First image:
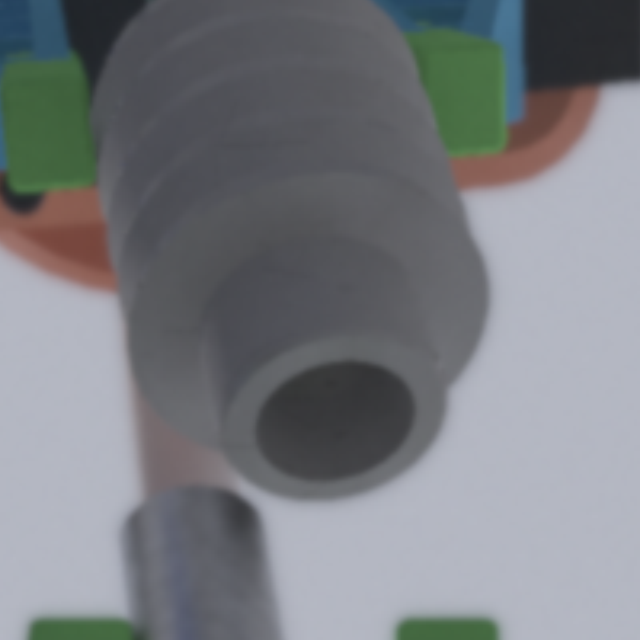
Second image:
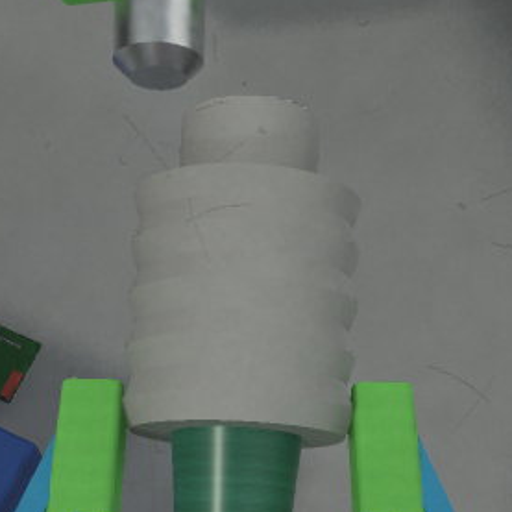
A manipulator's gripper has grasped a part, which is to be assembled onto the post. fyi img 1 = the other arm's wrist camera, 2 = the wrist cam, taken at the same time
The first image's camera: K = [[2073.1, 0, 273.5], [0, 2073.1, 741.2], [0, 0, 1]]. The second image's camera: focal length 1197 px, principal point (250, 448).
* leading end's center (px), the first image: (335, 422)
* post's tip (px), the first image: (188, 518)
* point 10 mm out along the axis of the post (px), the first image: (171, 400)
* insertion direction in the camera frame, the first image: [0.13, 0.79, -0.60]
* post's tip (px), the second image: (158, 78)
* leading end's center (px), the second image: (251, 121)
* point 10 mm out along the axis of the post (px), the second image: (156, 179)
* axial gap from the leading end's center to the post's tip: 2.5 mm
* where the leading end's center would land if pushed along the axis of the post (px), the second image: (251, 97)
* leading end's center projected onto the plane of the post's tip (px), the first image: (341, 453)
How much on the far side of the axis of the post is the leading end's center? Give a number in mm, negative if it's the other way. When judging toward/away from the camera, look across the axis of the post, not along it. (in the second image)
+3.9
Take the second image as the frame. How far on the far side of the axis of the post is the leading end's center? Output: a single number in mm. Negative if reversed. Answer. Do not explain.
+3.9
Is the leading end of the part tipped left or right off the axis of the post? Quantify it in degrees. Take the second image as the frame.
2° right
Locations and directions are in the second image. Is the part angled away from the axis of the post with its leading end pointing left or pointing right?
right
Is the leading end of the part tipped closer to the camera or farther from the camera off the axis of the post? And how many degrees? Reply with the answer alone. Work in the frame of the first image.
0°
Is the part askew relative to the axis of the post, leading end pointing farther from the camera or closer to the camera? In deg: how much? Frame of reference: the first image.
0°
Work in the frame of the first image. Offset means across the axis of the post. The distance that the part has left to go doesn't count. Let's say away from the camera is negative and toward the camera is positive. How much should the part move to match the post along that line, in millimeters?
-3.1 mm
